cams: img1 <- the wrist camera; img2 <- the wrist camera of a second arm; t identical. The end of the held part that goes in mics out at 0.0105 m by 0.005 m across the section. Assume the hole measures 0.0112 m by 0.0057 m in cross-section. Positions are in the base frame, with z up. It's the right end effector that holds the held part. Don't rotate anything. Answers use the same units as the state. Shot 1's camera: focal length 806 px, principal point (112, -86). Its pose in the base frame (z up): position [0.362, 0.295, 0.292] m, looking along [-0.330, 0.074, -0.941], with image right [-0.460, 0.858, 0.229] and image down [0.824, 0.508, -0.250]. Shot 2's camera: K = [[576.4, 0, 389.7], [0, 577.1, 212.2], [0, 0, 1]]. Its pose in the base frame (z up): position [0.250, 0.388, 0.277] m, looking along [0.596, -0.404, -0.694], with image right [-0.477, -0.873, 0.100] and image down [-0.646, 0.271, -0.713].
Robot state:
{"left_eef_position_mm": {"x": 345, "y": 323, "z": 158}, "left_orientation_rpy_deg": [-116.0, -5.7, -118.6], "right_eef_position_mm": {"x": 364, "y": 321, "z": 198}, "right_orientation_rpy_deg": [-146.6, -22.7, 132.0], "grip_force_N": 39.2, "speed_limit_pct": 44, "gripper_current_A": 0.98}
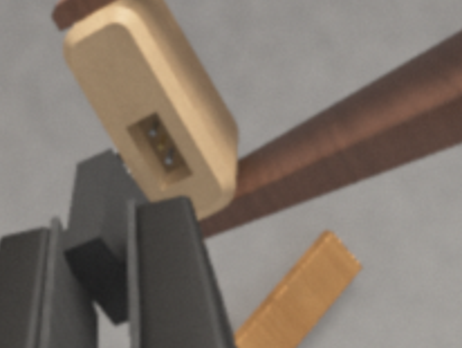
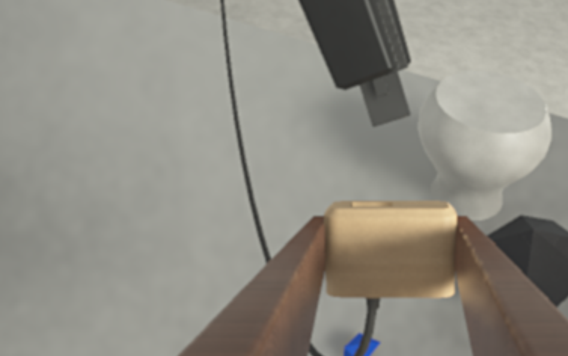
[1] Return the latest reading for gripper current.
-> 0.98 A
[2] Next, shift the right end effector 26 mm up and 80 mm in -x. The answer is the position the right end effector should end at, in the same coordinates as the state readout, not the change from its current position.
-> {"x": 284, "y": 321, "z": 224}
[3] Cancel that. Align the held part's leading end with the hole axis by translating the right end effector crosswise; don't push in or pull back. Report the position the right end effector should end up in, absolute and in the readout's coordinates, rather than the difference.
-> {"x": 367, "y": 326, "z": 197}
